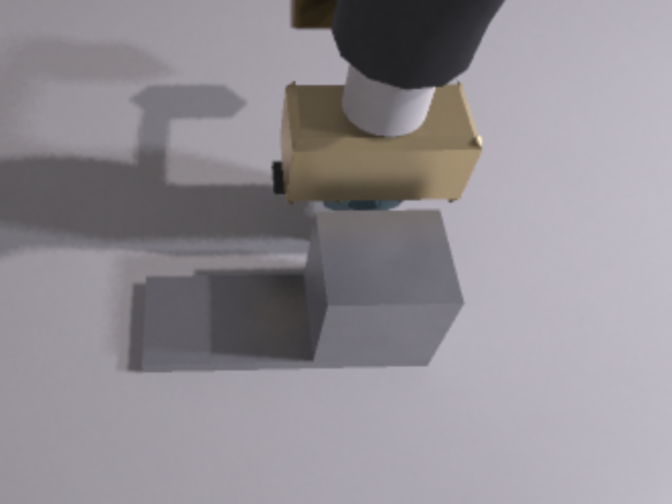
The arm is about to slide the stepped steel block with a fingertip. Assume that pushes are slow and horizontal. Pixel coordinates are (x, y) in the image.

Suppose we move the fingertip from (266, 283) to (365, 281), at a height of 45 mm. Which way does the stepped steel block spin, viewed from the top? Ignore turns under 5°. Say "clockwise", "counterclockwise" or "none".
none

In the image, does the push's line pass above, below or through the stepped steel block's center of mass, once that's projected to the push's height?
Through it
